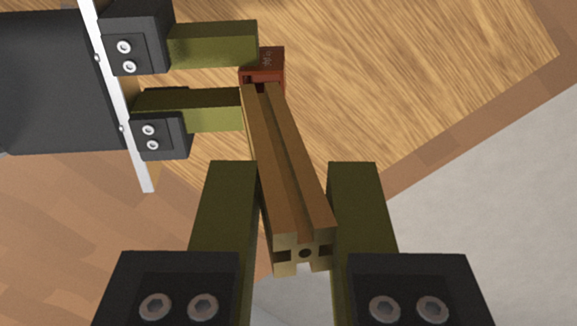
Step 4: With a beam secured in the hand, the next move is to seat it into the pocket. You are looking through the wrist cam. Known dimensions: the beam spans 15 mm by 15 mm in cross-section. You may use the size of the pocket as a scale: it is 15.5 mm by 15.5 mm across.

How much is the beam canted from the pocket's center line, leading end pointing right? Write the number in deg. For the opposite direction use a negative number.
-11
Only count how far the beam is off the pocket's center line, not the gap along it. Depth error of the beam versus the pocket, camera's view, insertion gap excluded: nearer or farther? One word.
nearer
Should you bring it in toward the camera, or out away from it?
Out away from it
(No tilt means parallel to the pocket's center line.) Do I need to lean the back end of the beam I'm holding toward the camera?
No.
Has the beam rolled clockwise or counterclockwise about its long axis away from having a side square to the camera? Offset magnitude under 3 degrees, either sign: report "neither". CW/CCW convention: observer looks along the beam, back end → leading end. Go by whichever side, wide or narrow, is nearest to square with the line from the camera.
Clockwise
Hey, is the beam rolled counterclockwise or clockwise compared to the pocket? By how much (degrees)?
Clockwise, 2 degrees
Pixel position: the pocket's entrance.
[262, 91]
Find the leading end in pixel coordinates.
[259, 100]
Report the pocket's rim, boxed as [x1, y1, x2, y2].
[241, 74, 281, 108]
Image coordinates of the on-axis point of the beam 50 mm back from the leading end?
[282, 176]
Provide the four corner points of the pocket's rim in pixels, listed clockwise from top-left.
[241, 75], [279, 74], [281, 107], [245, 108]
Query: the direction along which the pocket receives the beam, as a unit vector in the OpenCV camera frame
[0.01, -0.61, 0.79]
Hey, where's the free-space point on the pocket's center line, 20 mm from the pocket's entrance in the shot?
[259, 116]
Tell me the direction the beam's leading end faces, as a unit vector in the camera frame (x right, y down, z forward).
[-0.19, -0.57, 0.80]
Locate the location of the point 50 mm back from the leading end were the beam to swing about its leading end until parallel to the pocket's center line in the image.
[249, 183]
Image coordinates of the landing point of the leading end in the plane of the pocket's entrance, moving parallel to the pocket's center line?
[261, 86]
